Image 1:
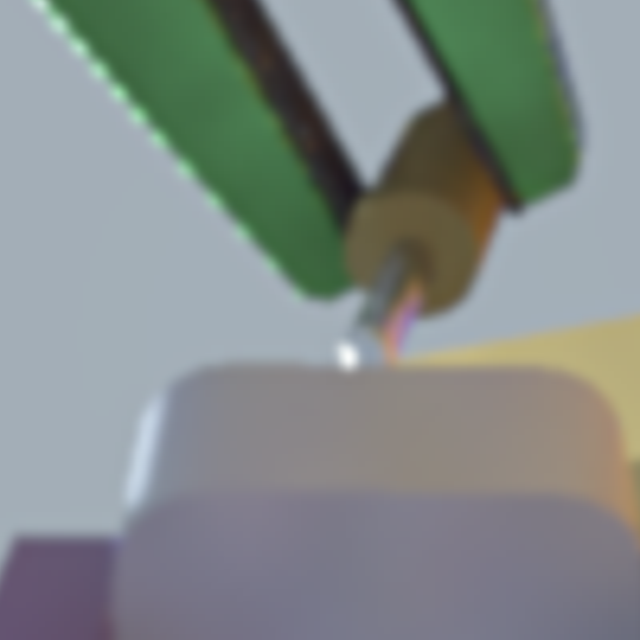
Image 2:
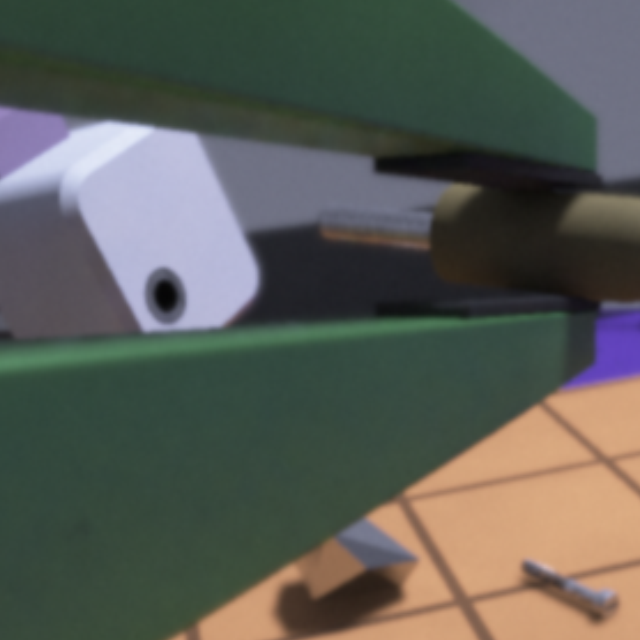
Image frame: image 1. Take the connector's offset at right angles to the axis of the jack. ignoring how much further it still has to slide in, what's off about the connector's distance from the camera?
it's too far
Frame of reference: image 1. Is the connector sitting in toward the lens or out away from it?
out
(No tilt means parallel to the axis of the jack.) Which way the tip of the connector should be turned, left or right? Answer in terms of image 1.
It should be turned to the right.
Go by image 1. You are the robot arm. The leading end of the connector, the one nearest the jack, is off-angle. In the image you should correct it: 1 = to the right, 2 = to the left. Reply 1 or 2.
1
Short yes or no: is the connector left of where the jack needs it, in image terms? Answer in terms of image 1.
Yes
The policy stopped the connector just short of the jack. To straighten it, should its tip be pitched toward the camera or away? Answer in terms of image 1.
Its tip should be pitched toward the camera.
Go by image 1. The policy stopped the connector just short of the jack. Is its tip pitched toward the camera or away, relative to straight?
Its tip is pitched away from the camera.
